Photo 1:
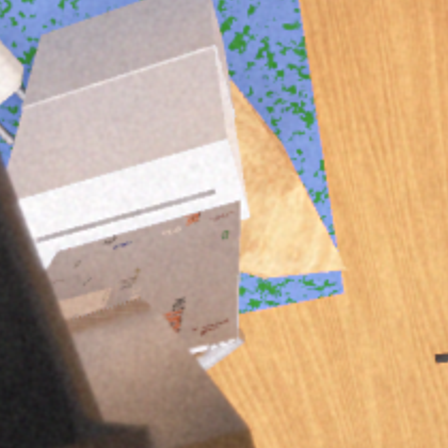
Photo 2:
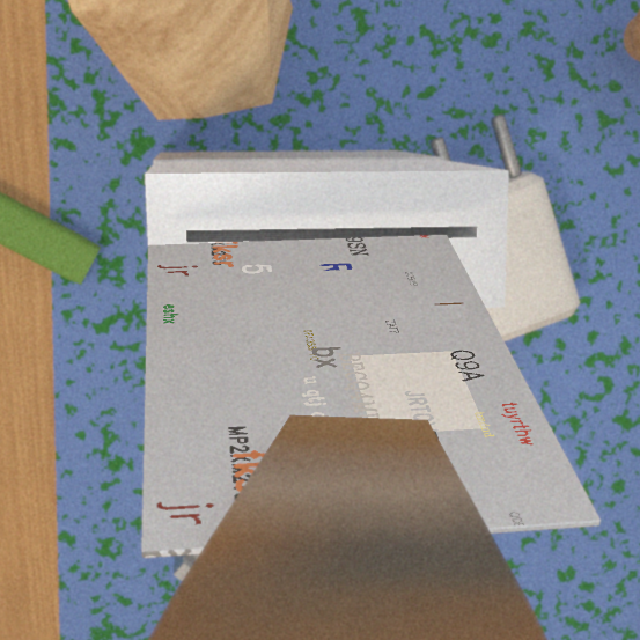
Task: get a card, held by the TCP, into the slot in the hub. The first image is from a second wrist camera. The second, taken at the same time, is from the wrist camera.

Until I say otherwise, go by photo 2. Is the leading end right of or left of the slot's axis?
Left
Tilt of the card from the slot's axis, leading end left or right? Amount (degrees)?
1° left
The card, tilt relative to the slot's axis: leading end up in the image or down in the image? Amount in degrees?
18° up
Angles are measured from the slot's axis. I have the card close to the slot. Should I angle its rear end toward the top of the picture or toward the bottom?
Top
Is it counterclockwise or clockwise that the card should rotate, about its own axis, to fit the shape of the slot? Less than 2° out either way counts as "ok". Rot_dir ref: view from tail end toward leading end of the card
ok
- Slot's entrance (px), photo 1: [122, 216]
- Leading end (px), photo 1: [146, 227]
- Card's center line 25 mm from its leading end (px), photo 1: [135, 258]
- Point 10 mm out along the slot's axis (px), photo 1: [121, 236]
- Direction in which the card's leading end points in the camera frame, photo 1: [0.16, -0.42, 0.90]
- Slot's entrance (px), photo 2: [334, 234]
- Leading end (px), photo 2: [299, 241]
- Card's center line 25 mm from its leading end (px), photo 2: [316, 303]
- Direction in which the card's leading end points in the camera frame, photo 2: [-0.14, -0.52, 0.84]
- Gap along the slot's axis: 9.1 mm
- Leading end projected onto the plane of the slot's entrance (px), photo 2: [295, 236]
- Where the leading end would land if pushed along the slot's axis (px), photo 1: [146, 209]
